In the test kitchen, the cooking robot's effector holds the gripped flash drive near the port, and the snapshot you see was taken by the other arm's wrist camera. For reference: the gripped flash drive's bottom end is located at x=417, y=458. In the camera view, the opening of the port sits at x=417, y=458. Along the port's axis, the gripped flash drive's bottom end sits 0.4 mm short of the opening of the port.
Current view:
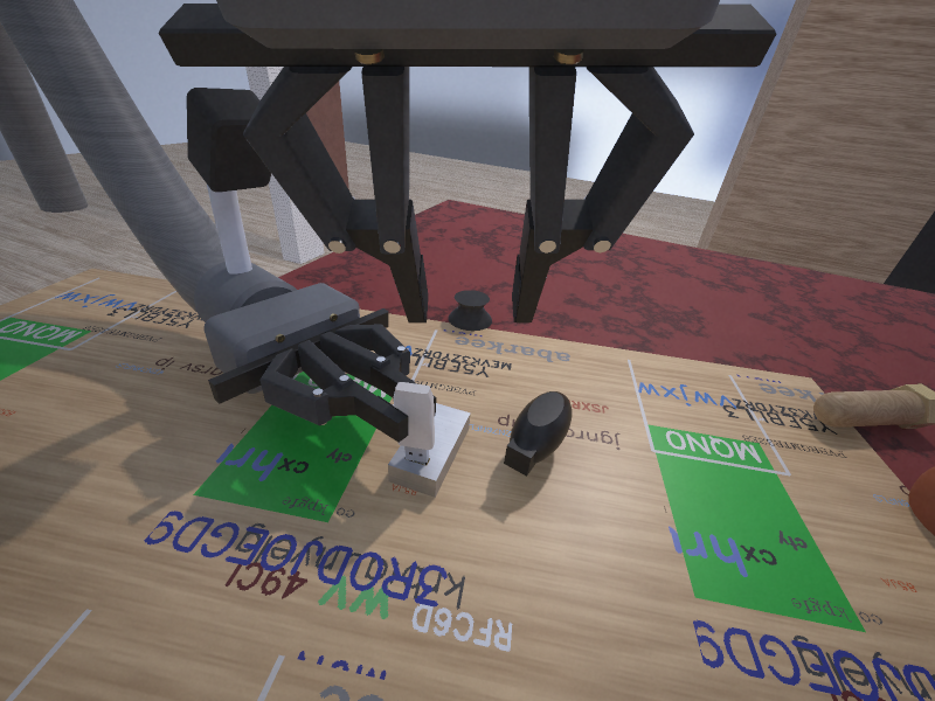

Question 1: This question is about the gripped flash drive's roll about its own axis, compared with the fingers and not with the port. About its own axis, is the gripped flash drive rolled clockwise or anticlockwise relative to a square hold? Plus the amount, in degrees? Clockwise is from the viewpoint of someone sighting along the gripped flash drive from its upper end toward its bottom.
28.5° anticlockwise
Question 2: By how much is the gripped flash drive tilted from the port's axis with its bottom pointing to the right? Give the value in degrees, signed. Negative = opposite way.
2.5
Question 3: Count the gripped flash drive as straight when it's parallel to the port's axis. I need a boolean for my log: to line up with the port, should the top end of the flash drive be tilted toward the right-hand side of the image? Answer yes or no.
yes
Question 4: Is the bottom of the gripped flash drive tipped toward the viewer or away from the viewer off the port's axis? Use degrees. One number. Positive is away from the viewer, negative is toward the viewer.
0.7
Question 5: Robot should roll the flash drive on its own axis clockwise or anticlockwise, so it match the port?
clockwise
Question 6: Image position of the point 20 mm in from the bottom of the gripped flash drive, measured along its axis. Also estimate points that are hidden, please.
x=415, y=432
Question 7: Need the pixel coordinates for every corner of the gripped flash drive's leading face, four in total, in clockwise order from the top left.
x=407, y=453, x=429, y=456, x=427, y=463, x=405, y=459
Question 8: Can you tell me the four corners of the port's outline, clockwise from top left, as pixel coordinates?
x=409, y=452, x=429, y=458, x=426, y=465, x=405, y=458
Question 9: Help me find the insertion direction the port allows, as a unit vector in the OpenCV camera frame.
[-0.08, 0.82, 0.57]
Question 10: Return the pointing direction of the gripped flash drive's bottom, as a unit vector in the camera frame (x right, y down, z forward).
[-0.04, 0.81, 0.58]
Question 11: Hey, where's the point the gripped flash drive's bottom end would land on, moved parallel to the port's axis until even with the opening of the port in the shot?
x=417, y=458
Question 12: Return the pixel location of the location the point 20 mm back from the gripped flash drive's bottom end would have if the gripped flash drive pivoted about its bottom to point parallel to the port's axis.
x=417, y=431
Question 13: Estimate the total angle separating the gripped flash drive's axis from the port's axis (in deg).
2.6
